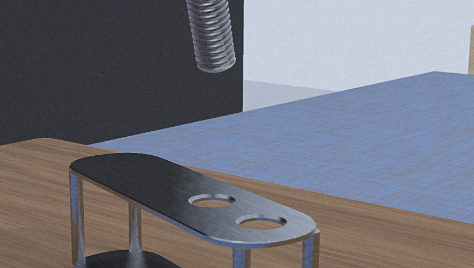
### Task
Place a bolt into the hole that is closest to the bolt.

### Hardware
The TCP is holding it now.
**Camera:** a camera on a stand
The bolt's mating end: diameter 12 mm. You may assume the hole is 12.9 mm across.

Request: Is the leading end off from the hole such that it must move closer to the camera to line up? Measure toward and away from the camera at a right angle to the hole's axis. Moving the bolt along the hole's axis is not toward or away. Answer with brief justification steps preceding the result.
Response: Leading end at (216, 62), hole at (212, 200)
Gap along the axis ≈ 43.4 mm
Pushed straight in, it lands at (215, 204)
Its miss has a component of 4.0 px closer to the camera
Scale that way ≈ 0.93 px/mm
Offset = 4.0 / 0.93 = 4.3 mm
Answer: no
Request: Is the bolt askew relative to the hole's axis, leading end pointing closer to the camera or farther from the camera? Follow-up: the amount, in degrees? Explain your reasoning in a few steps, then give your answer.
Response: If it were straight, the bolt would be seen about 83° from end-on
It's seen about 59° from end-on
Its top leans 83 - 59 = 24° closer to the camera, so its leading end points farther from the camera
Answer: 24 deg farther
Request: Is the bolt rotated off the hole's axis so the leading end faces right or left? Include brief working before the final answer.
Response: Leading end at (216, 62)
10 mm back along its center line: (211, 33)
If it were straight, that would be at (216, 28)
The difference has a component of 4.6 px left
At about 3.45 px/mm, that's 4.6 / 3.45 = 1.3 mm
Its top leans asin(1.3 / 10) = 7° that way, so its leading end points right
Answer: right
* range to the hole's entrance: 25.6 cm
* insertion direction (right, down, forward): [-0.01, 0.98, 0.20]
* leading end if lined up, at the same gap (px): (212, 61)
